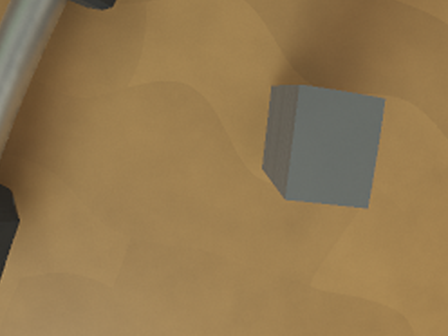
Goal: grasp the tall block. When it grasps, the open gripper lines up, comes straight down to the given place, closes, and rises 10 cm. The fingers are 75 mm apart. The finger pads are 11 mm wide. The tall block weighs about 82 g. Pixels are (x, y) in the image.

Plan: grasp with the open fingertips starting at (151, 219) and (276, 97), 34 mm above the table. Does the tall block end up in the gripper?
No
